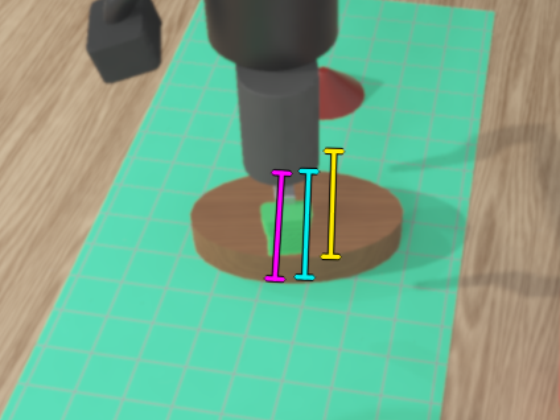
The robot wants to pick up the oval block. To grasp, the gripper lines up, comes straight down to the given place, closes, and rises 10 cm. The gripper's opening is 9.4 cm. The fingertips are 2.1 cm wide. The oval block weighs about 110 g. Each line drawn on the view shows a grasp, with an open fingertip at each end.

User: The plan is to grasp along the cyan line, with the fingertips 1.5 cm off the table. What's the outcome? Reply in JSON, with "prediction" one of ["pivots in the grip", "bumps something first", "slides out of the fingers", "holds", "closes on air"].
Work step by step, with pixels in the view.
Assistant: Open fingertips: (304, 277) and (308, 171)
Way in: clear.
The fingers overlap it by 0.8 cm from their tips.
Width at the pads: 7.7 cm
Once gripped, the pads press on it head-on.
Weight: about 110 g
Center of mass: (297, 225), 0.6 cm horizontally from the middle of where it's gripped
The pads can hold that.
Answer: {"prediction": "holds"}
